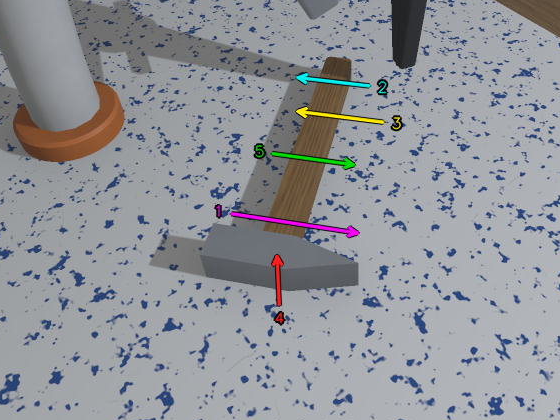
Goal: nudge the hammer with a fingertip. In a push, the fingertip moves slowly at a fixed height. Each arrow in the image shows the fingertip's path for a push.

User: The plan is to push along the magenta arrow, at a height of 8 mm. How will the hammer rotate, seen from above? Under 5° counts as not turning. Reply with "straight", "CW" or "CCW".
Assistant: CW

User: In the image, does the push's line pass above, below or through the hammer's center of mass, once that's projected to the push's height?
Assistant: Above it
